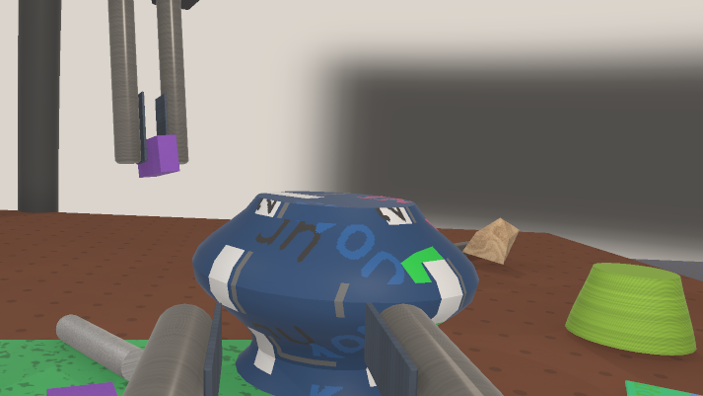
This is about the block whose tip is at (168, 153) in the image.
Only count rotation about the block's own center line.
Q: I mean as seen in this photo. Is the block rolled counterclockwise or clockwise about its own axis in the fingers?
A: Counterclockwise

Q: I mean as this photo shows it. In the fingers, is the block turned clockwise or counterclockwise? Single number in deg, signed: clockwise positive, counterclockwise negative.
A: -4

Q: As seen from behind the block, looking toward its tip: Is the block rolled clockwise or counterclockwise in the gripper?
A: Clockwise
